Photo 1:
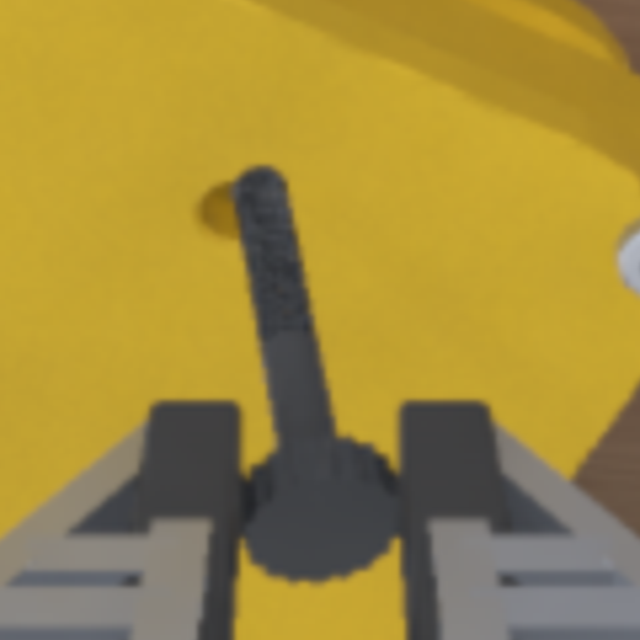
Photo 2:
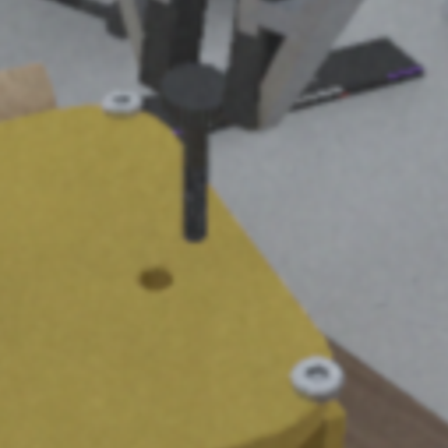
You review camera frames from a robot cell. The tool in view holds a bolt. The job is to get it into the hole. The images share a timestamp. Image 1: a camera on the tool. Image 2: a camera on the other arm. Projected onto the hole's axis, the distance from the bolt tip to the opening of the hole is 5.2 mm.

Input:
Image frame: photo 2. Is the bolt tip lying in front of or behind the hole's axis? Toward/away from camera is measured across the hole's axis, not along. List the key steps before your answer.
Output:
Photo 2: tip at [194, 234], hole at [155, 277]
Photo 1: tip at [259, 184], hole at [233, 214]
Let g be the gap along the axis, d the offset away from photo 2's camera, and s the offset to the right in photo 2
s ≈ 6.0 mm
In photo 2 it looks 6.0 mm out along the axis: 0.78 g + 0.63 d - 0.01 s = 6.0
In photo 1 it looks -2.1 mm out along the axis: 0.61 g - 0.54 d - 0.59 s = -2.1
Solving: g = 5.2 mm, d = 3.2 mm
Answer: Behind
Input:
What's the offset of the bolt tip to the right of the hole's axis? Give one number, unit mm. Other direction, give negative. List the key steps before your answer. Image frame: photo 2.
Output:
Tip at [194, 234], hole at [155, 277]
Gap along the axis ≈ 5.2 mm
Pushed straight in, it lands at [195, 262]
Its miss has a component of 40.4 px to the right
Scale that way ≈ 6.74 px/mm
Offset = 40.4 / 6.74 = 6.0 mm
Answer: 6.0
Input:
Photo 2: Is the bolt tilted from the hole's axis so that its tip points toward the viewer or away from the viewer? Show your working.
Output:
Tip at [194, 234]
20 mm back along its center line: [196, 136]
If it were straight, that would be at [190, 119]
The difference has a component of 15.1 px toward the viewer
At about 3.92 px/mm, that's 15.1 / 3.92 = 3.9 mm
Its back end leans asin(3.9 / 20) = 11° that way, so its tip points away from the viewer
Answer: Away
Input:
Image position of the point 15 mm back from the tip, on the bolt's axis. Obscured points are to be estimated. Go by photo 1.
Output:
[289, 346]
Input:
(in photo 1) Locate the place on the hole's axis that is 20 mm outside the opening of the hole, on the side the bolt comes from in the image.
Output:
[221, 404]
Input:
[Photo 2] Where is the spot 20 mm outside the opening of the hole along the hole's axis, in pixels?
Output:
[148, 165]
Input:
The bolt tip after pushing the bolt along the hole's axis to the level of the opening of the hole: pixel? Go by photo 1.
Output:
[261, 142]
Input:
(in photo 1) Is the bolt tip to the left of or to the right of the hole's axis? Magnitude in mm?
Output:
1.7 mm right
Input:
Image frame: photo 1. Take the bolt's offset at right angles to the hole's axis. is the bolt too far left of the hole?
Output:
no
